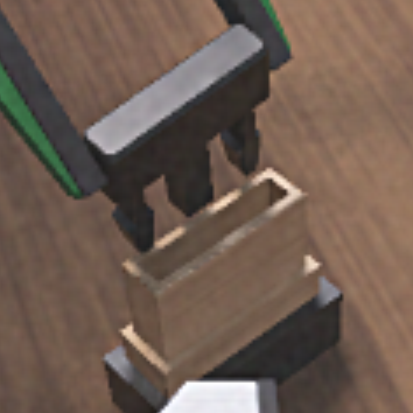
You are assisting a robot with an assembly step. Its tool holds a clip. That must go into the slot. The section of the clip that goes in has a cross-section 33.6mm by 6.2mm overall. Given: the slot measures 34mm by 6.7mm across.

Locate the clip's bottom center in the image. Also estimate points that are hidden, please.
[191, 201]
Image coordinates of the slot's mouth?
[215, 228]
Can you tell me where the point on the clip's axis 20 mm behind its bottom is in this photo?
[182, 139]
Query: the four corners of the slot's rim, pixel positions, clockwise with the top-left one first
[136, 263], [268, 176], [291, 193], [158, 283]
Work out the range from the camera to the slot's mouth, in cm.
25.8 cm
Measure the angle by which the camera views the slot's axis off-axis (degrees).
43 degrees
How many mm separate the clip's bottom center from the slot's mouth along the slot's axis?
2 mm
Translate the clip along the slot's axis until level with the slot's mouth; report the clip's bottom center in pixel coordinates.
[192, 208]
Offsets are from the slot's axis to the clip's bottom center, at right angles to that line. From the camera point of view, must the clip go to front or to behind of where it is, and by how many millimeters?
To front, 6 mm
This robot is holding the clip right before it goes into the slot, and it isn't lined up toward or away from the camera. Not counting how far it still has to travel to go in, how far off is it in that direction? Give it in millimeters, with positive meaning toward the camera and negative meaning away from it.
-6 mm
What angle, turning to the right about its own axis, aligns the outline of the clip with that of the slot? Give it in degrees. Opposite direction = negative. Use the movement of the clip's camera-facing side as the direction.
0
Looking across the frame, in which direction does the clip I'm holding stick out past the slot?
To the left.
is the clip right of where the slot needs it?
no
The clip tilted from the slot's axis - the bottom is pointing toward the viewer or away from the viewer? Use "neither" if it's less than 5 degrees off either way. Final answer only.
Away
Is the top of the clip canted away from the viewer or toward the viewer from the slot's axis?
Toward
